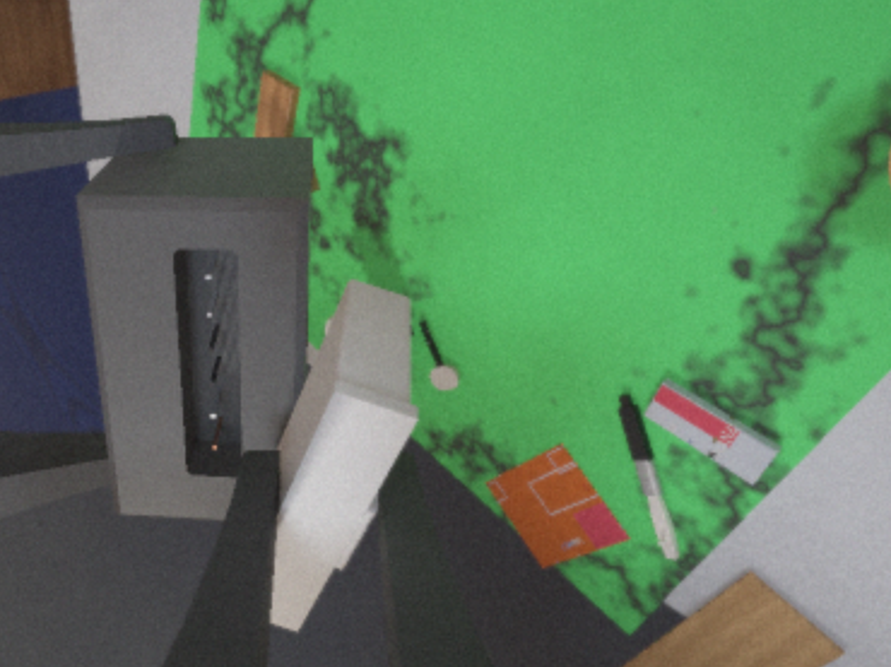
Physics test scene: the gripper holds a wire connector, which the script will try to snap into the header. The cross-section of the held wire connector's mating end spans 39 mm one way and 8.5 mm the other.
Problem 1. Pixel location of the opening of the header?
[210, 372]
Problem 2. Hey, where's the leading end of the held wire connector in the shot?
[331, 396]
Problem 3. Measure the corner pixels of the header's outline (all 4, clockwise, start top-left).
[172, 248], [238, 250], [242, 478], [186, 475]
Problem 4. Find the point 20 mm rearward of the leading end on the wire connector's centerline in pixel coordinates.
[317, 497]
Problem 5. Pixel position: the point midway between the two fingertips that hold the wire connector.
[327, 462]
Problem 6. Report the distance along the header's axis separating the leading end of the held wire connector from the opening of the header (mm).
5 mm
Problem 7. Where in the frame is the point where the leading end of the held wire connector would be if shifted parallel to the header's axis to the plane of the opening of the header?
[330, 377]
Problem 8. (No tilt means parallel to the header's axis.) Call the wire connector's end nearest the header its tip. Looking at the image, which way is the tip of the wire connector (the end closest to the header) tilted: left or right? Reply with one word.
right
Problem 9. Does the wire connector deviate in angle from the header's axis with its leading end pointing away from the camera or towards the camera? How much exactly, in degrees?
towards, 7 degrees
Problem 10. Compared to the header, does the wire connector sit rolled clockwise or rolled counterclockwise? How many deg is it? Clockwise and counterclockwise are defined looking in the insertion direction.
clockwise, 17 degrees
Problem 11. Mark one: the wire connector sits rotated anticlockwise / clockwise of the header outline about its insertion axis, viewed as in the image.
clockwise
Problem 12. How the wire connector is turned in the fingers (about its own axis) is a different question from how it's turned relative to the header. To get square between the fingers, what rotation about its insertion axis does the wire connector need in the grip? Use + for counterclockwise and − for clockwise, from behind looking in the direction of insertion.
19°
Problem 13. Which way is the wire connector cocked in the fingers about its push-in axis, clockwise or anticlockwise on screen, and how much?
clockwise, 19°
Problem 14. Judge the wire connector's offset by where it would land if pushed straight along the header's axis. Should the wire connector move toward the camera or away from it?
away
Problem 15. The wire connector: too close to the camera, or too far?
Too close
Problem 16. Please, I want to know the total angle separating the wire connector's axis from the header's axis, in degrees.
8 degrees
